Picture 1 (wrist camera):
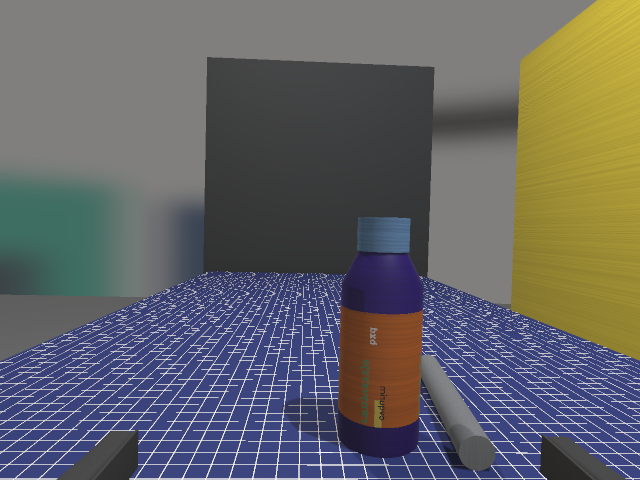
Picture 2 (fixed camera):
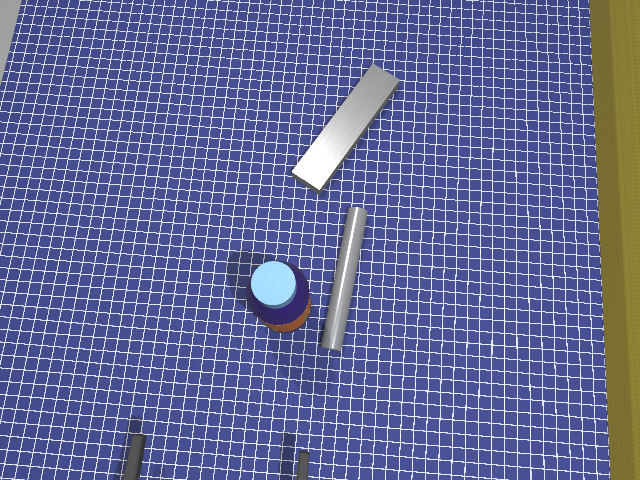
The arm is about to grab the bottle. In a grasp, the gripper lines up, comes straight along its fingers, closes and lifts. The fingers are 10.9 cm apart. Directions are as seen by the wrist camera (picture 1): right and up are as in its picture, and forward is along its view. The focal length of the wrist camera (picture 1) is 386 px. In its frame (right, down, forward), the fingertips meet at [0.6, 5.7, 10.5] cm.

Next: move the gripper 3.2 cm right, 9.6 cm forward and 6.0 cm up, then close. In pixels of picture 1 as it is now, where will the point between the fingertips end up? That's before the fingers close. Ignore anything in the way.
[392, 234]

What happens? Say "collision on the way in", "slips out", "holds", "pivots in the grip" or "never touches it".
slips out

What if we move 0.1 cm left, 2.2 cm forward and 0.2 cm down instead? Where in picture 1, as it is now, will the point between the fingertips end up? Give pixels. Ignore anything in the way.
[336, 421]
